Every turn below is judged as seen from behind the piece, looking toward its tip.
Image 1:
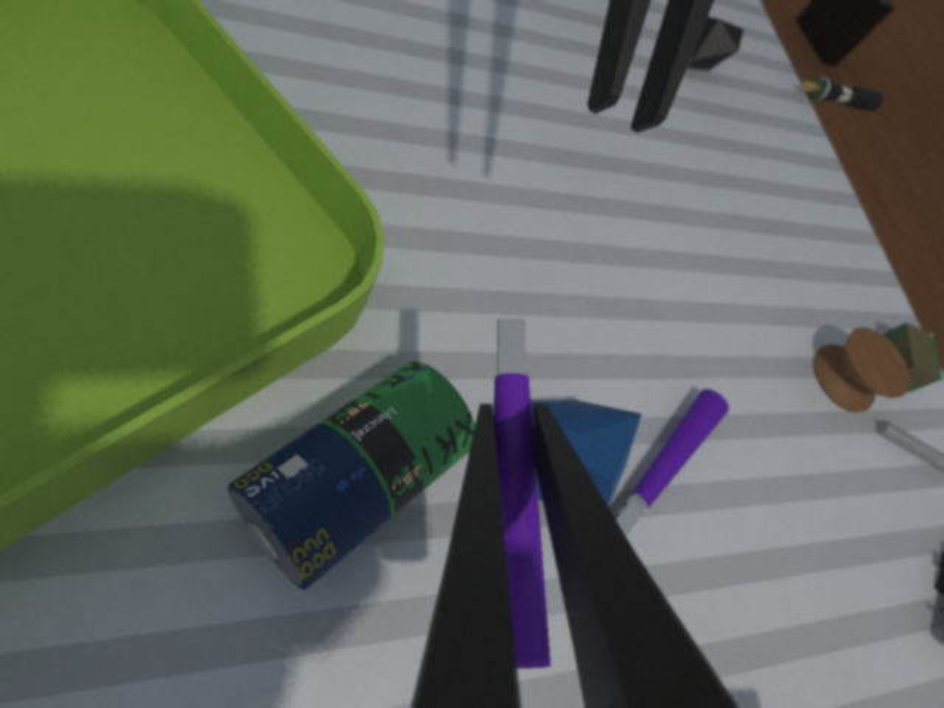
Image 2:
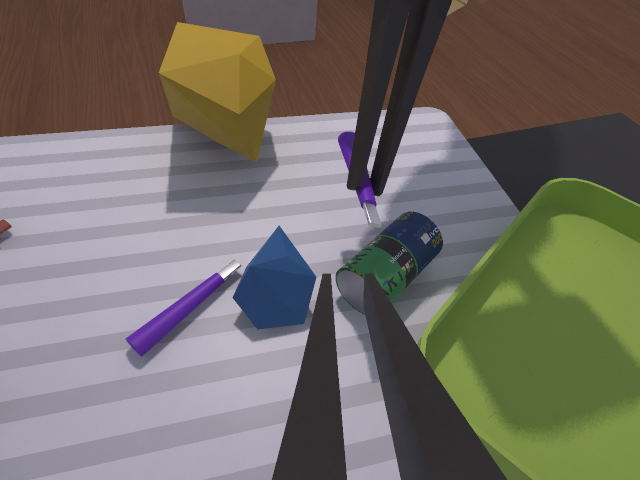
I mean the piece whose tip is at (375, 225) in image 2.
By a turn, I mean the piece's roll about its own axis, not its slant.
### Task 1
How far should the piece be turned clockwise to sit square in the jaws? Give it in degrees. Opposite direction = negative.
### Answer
0.1
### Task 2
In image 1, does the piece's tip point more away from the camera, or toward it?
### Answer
Away
